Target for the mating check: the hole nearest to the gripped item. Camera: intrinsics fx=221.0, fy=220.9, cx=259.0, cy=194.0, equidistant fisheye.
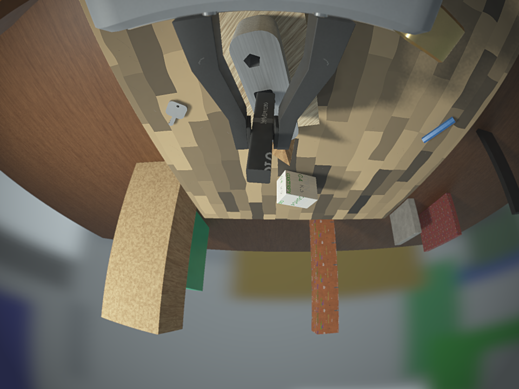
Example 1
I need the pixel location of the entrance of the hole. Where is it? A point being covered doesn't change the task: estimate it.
[264, 97]
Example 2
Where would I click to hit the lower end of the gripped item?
[265, 99]
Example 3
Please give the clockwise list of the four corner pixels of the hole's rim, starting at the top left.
[253, 92], [271, 88], [276, 103], [258, 106]
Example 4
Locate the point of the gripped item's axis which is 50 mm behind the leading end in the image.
[260, 152]
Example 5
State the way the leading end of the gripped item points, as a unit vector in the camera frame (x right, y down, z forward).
[0.08, -0.88, 0.47]
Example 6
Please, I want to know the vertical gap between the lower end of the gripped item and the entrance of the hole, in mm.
2 mm
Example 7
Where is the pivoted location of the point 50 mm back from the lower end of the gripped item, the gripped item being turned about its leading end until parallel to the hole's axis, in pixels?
[264, 152]
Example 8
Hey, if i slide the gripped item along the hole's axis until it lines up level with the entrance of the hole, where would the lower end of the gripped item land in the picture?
[265, 98]
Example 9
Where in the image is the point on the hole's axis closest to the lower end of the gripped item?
[264, 99]
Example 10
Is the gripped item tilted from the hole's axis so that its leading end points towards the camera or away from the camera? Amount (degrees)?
Away, 1°
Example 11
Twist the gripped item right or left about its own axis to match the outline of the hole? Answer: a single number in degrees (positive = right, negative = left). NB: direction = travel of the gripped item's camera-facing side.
-15
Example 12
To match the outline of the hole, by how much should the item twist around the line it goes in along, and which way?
Anticlockwise, 15°.
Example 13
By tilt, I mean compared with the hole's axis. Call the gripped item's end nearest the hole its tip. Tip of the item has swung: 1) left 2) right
2
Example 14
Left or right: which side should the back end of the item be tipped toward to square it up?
Right
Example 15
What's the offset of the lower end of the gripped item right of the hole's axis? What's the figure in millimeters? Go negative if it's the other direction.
1
